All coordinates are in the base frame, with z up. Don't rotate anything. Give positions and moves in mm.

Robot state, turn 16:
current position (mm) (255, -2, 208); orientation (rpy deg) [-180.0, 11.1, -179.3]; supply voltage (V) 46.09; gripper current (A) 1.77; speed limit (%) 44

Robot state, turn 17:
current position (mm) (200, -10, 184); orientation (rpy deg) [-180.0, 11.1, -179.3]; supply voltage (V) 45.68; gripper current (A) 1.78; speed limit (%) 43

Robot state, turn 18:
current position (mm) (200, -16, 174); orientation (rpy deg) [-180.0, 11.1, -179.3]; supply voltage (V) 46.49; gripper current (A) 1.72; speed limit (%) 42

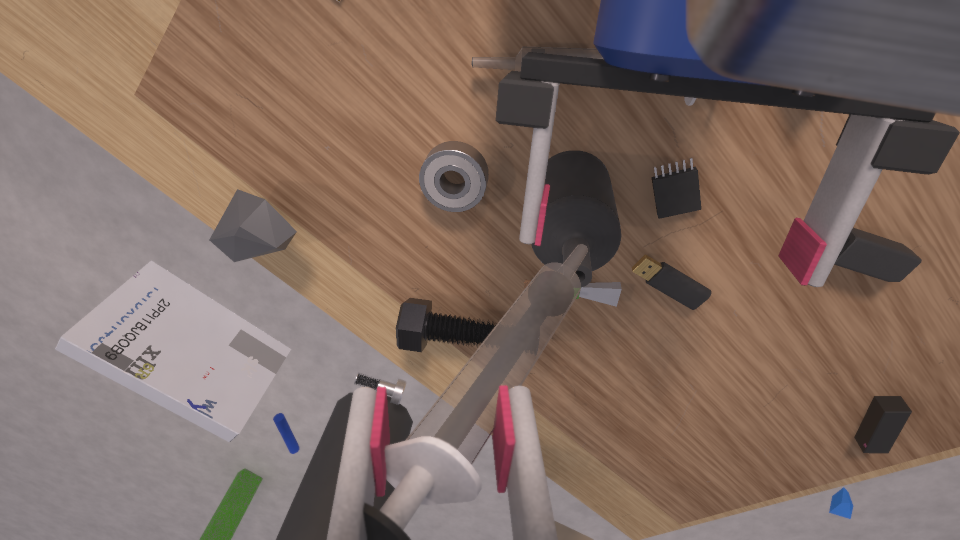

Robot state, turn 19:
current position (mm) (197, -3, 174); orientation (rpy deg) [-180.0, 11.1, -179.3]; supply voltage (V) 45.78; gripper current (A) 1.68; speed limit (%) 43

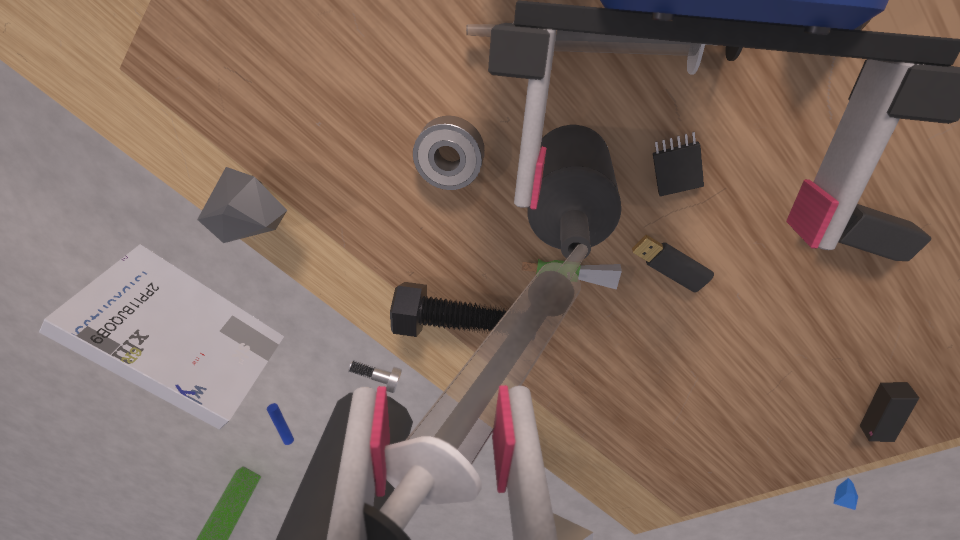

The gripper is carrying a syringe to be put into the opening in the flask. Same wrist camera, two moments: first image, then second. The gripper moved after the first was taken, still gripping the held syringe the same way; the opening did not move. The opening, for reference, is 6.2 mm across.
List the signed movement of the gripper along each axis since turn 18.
(-3, 13, 0)

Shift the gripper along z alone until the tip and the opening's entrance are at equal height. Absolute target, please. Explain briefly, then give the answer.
Now at (197, -3, 174)
Move by (0, 0, -12)
x: 197 + 0 = 197
y: -3 + 0 = -3
z: 174 - 12 = 162
So: (197, -3, 162)

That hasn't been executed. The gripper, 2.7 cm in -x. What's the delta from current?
(-27, 0, 0)
